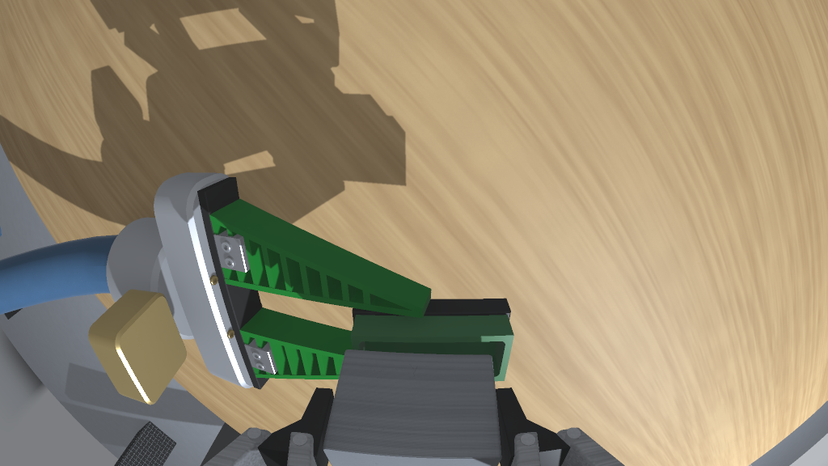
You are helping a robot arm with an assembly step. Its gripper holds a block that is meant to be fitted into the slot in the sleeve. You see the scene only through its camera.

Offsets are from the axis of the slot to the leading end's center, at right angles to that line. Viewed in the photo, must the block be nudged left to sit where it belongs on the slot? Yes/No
No
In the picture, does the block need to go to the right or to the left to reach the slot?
It needs to go to the right.
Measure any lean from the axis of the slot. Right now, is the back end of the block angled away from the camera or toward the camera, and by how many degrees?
Away from the camera, 9.1 degrees
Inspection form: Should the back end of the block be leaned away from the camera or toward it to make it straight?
The back end should be leaned 9.1° toward the camera.
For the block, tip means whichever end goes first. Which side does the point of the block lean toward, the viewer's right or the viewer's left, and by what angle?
The viewer's right, 2.9°
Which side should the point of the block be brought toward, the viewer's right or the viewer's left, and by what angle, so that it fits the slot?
The viewer's left, 2.9°
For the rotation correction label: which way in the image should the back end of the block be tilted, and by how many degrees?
Right, 2.9°
